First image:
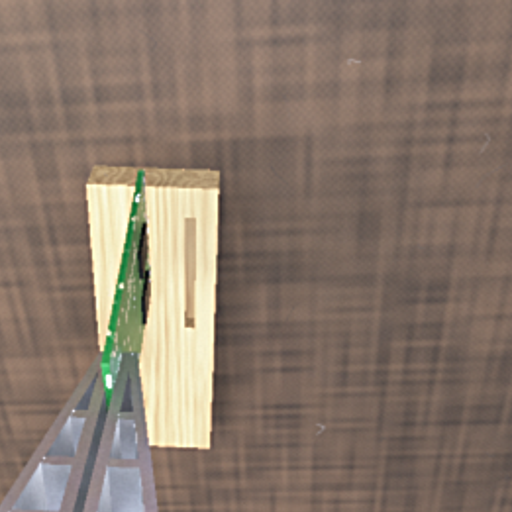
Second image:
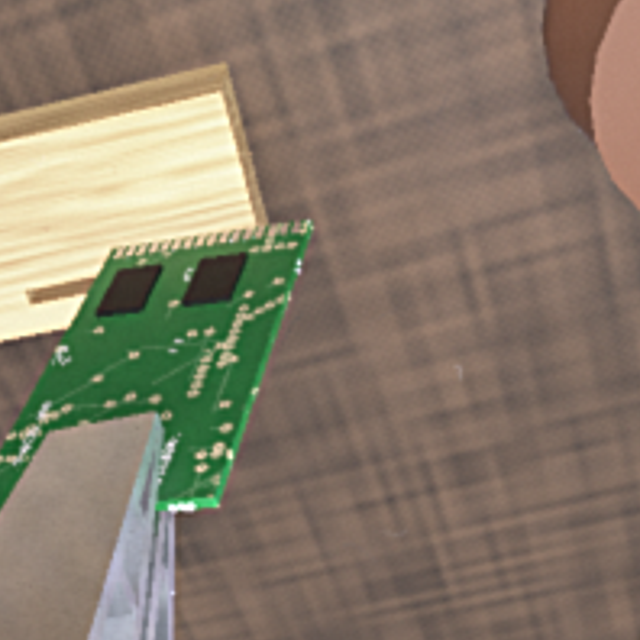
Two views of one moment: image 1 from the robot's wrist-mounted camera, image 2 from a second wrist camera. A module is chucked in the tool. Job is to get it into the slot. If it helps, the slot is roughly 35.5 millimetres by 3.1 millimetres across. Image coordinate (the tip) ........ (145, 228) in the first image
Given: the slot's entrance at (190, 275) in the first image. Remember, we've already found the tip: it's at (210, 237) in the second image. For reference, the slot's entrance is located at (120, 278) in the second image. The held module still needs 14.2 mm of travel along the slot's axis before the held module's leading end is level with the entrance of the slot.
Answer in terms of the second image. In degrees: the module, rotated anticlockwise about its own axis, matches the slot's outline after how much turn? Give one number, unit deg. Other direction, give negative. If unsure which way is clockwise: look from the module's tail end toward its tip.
-1
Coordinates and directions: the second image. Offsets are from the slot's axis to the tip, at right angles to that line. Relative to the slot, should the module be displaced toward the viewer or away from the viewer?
Away from the viewer
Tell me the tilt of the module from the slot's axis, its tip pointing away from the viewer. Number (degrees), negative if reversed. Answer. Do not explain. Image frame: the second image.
-4
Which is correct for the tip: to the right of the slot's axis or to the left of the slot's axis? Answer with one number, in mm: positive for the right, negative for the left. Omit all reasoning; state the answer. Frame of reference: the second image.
13
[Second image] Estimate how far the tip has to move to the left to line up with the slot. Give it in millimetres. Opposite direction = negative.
13
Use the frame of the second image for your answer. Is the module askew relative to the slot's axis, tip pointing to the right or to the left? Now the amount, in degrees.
Right, 8°
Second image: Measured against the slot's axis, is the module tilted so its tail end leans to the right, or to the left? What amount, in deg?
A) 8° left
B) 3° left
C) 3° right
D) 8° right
A
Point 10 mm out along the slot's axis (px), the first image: (188, 293)
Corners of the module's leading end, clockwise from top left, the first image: (138, 168), (144, 168), (151, 281), (145, 281)
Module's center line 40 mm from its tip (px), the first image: (128, 332)
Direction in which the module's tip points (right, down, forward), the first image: [0.05, -0.77, 0.64]
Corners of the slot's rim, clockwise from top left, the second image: (24, 290), (214, 251), (219, 266), (30, 305)
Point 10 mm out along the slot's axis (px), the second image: (113, 307)
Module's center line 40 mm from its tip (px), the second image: (145, 380)
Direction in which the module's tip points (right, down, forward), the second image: [0.21, -0.68, 0.71]
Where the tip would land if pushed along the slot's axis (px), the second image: (216, 198)
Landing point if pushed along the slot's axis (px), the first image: (151, 205)
